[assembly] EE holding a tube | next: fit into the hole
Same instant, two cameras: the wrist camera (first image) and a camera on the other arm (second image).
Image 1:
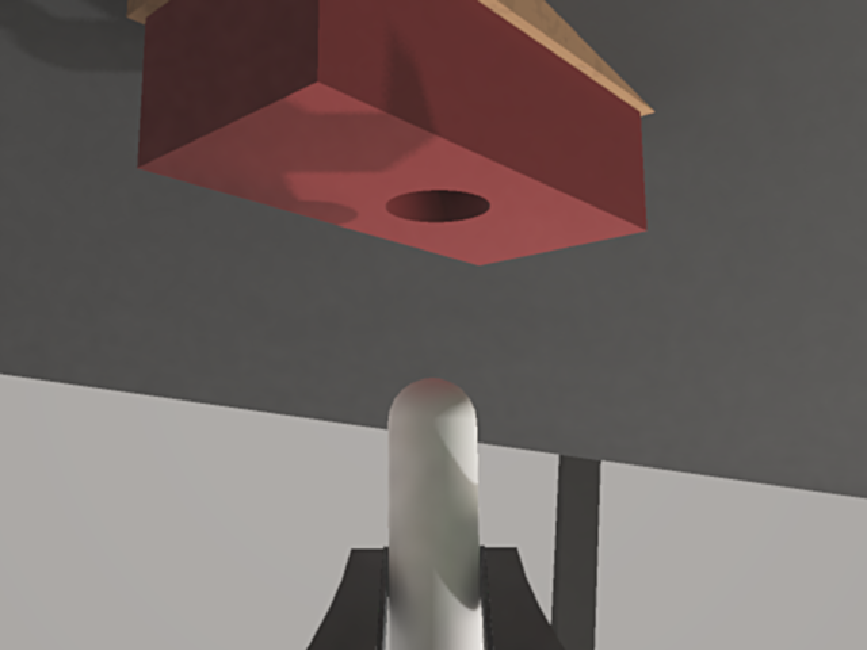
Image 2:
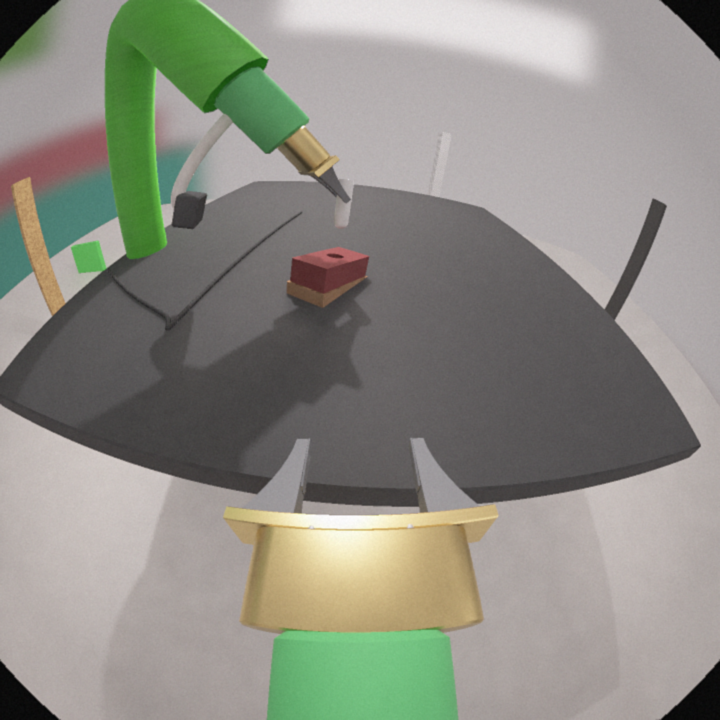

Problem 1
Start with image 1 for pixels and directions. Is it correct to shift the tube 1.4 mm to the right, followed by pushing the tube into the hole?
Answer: Not yet. Tilt the tube's tail end 2 degrees away from the viewer, pivoting on its leading end. Then make that move, and guide it straight in.
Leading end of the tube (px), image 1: [431, 379]
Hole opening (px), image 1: [437, 207]
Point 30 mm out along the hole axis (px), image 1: [439, 367]
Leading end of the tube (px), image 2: [340, 228]
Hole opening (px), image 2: [335, 255]
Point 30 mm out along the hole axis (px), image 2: [339, 229]
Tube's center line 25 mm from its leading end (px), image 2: [343, 205]
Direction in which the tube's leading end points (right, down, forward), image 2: [-0.14, 0.81, 0.57]
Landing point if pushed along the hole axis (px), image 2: [335, 256]
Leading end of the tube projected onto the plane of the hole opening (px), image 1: [430, 207]
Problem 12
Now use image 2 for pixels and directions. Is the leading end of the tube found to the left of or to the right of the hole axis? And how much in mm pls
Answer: 0.5 mm right
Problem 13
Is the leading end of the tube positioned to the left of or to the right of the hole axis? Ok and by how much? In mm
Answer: 0.5 mm right
